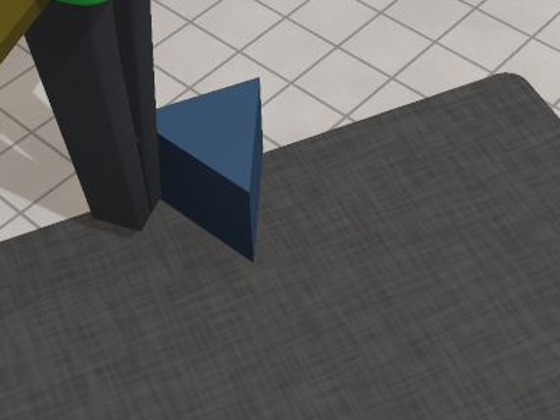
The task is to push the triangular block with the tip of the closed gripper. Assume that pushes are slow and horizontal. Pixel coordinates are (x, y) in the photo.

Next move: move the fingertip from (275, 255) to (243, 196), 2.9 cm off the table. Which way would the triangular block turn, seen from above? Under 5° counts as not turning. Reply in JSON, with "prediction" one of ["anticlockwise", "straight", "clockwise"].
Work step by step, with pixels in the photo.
In the photo, it goes mostly up.
The center of mass is at (216, 163). Projected to the push's height, it's at (215, 145).
The push's line passes through the center of mass.
Pushing up, through the center of mass, slides it with almost no turn.
Answer: {"prediction": "straight"}
